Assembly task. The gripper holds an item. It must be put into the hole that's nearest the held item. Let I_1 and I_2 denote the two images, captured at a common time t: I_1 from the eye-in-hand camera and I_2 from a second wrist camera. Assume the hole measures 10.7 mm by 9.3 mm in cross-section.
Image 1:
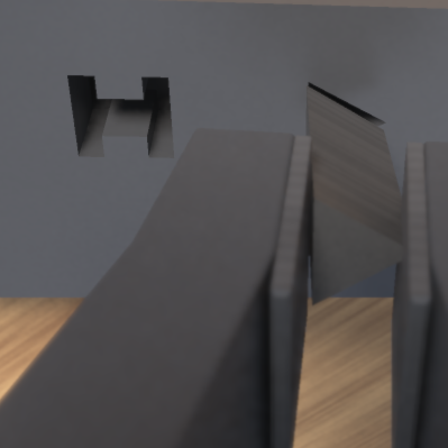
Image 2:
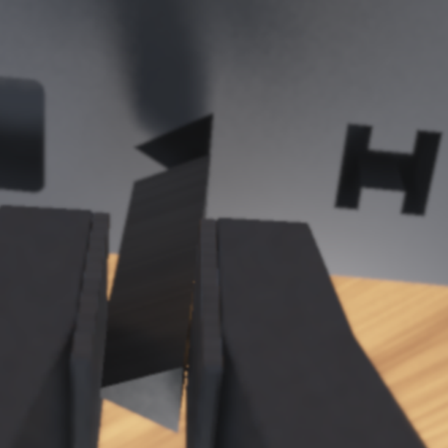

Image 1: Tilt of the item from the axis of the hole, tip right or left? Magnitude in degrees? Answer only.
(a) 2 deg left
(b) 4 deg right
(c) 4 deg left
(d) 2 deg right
a
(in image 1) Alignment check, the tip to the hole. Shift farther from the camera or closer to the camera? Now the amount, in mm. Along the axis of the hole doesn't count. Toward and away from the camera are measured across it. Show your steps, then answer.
Image 1: tip at (332, 129), hole at (333, 121)
Image 2: tip at (183, 186), hole at (184, 152)
Let g be the gap along the axis, d the offset away from image 1's camera, and s the offset to the right in image 1
s ≈ -0.2 mm
In image 1 it looks 0.8 mm out along the axis: 0.55 g + 0.84 d = 0.8
In image 2 it looks 3.9 mm out along the axis: 0.41 g - 0.9 d + 0.16 s = 3.9
Solving: g = 4.8 mm, d = -2.2 mm
Final answer: farther, 2.2 mm
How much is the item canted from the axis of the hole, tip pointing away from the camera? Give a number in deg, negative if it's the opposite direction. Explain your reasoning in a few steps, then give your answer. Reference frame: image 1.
Tip at (332, 129)
30 mm back along its center line: (347, 247)
If it were straight, that would be at (340, 316)
The difference has a component of 61.7 px closer to the camera
At about 8.58 px/mm, that's 61.7 / 8.58 = 7.2 mm
Its back end leans asin(7.2 / 30) = 14° that way, so its tip points farther from the camera
Final answer: +14
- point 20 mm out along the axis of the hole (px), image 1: (338, 229)
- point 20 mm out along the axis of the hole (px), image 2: (169, 231)
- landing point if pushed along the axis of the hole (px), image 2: (186, 168)
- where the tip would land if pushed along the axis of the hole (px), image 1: (331, 106)
